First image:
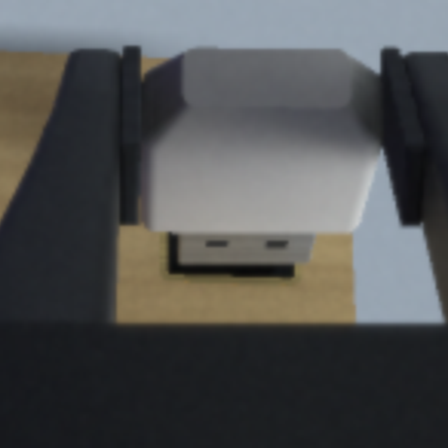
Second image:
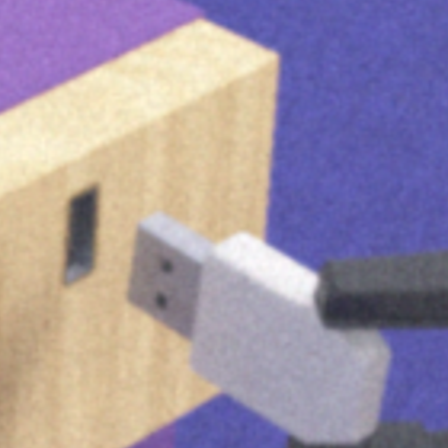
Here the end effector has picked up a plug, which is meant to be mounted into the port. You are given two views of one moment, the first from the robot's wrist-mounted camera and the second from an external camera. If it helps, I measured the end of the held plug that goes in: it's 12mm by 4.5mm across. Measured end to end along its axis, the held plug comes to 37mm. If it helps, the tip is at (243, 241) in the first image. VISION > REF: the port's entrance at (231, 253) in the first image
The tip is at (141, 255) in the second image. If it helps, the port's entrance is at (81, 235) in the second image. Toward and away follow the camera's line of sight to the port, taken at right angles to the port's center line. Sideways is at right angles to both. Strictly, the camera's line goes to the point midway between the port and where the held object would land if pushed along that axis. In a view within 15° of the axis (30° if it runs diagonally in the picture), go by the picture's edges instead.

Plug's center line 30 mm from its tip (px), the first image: (261, 113)
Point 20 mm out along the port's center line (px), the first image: (260, 176)
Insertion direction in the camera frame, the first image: [-0.12, 0.45, 0.88]
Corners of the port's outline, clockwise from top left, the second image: (70, 199), (96, 186), (91, 269), (66, 283)
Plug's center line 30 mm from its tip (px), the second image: (326, 369)
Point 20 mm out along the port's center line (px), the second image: (201, 297)
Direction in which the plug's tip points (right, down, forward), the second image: [-0.75, -0.45, 0.48]
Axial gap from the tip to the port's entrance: 8.5 mm
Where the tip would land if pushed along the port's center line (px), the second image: (91, 229)
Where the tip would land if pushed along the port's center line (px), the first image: (231, 271)

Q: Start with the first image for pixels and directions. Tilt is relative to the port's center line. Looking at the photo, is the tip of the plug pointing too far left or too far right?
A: It's pointing too far right.

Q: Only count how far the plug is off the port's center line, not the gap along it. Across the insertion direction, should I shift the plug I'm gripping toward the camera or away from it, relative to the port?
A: I should shift it away from the camera.

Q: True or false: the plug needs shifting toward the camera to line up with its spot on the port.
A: False

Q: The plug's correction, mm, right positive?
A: -0.7 mm

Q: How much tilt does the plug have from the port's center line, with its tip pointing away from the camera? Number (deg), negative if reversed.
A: 2

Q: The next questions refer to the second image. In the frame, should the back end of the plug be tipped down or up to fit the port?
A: up

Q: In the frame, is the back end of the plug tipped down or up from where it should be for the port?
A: down

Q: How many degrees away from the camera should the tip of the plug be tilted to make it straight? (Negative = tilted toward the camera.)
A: 4°

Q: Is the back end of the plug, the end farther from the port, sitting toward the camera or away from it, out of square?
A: Away from it

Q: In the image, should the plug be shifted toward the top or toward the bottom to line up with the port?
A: Toward the bottom

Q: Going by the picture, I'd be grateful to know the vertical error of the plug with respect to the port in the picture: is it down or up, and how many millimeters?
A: Up, 1.2 mm
